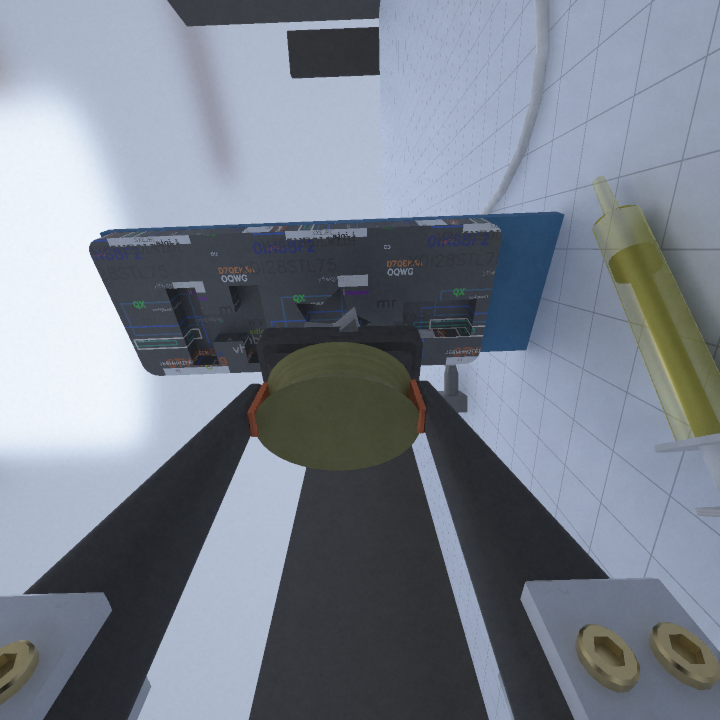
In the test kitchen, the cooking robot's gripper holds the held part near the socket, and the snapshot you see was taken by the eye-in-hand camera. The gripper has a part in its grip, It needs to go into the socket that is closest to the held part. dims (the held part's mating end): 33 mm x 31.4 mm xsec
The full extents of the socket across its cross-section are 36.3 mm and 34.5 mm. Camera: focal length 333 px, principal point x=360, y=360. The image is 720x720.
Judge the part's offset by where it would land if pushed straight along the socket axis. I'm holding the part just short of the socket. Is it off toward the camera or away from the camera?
It's off toward the camera.

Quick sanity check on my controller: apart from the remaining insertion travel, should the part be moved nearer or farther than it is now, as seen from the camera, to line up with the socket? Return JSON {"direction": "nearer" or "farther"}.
{"direction": "farther"}

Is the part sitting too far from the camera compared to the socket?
No

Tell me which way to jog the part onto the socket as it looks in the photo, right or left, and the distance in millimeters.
Left, 5.6 millimeters

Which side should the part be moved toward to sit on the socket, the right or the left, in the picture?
left
